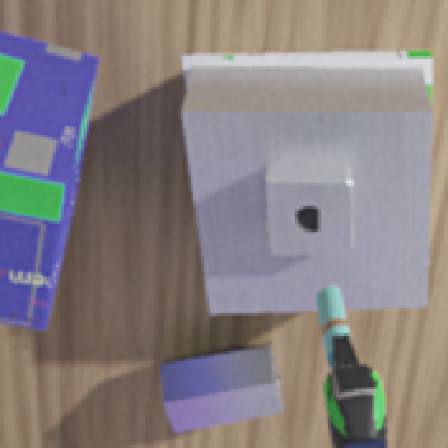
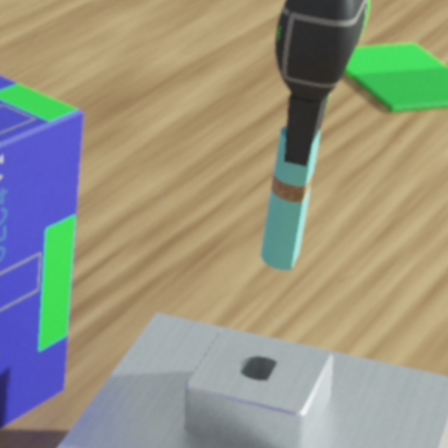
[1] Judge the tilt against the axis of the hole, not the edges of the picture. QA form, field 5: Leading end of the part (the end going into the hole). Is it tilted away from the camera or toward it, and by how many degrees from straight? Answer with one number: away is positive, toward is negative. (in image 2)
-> 2°

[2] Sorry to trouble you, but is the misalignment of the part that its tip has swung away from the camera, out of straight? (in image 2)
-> Yes

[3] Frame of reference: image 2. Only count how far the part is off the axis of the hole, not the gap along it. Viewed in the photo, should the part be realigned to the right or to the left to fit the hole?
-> Left

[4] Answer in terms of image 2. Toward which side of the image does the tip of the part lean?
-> Left

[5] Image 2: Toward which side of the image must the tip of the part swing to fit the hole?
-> Right

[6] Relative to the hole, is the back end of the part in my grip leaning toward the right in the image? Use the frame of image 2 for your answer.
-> Yes

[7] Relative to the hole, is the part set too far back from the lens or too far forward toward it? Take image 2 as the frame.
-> Too far forward toward the lens, 6.2 mm.

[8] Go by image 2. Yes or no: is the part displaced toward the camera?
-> Yes
